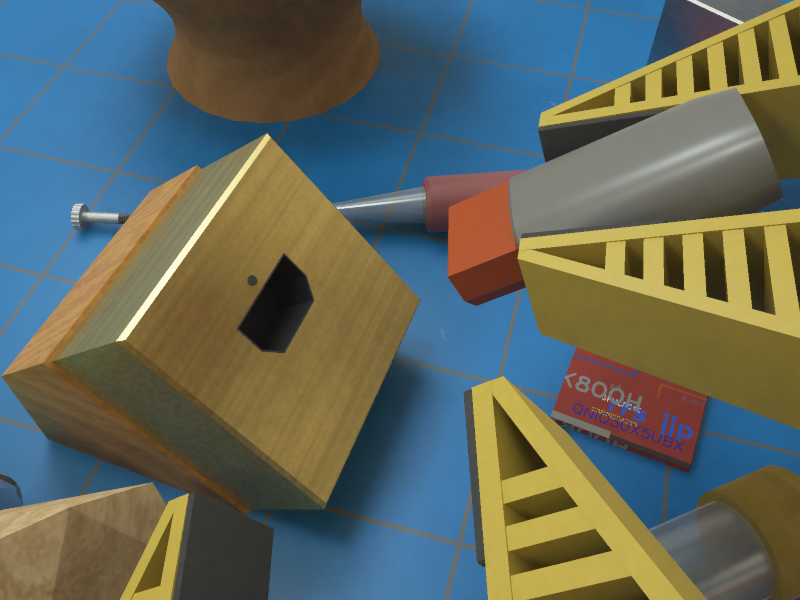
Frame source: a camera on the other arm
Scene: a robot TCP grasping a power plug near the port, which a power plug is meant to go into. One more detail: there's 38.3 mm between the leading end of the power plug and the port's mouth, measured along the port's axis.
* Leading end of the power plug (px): (461,261)
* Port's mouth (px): (280,308)
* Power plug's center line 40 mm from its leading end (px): (701,164)
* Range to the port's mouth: 15.4 cm
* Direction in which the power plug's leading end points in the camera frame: [-0.86, 0.34, 0.37]
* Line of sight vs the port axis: 38.7°
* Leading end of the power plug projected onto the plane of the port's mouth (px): (315,302)
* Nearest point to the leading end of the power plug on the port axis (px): (426,265)

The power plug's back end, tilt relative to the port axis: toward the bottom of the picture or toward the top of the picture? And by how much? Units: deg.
Up, 5.8°

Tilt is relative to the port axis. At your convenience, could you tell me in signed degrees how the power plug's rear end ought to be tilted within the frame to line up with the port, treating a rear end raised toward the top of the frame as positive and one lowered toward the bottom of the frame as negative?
-5.8°

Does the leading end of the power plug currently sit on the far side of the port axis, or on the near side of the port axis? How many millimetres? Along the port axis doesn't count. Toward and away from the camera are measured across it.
Far side, 9 mm

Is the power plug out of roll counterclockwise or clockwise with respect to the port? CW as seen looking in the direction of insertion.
Counterclockwise

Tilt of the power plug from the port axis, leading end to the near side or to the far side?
Near side

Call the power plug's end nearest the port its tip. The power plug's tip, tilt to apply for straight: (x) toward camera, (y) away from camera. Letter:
y
